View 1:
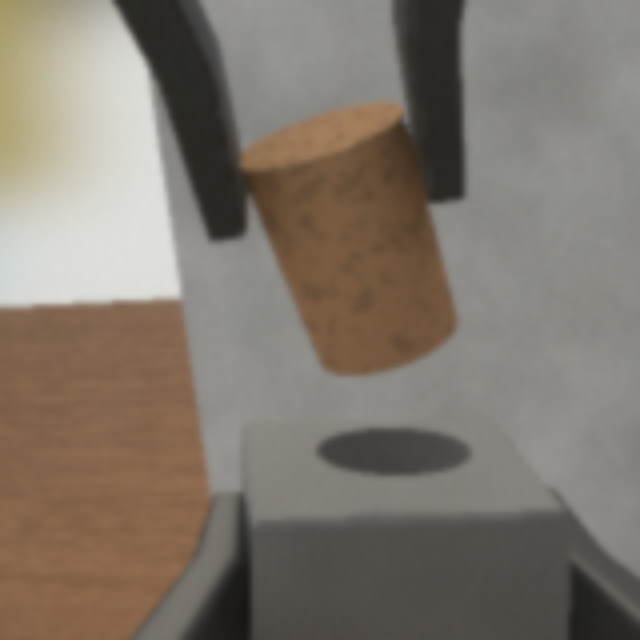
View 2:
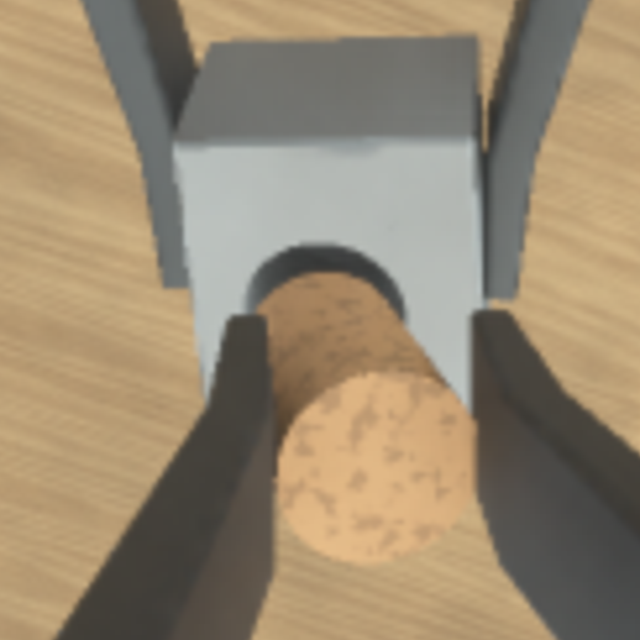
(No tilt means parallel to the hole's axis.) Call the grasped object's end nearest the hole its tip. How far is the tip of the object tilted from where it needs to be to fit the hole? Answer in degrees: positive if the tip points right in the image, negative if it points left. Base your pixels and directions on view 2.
-16°

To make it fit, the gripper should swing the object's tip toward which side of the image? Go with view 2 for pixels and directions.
Right

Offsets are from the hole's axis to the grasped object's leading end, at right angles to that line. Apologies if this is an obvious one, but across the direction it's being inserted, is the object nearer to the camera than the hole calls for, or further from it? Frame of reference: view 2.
nearer

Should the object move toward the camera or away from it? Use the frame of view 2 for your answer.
away

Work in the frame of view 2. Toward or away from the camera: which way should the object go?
Away from the camera

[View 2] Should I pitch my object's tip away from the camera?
No.

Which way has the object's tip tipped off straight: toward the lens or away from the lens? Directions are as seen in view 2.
Away from the lens, by 12°.

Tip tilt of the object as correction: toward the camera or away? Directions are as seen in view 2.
As correction, the tip should be tilted 12° toward the camera.
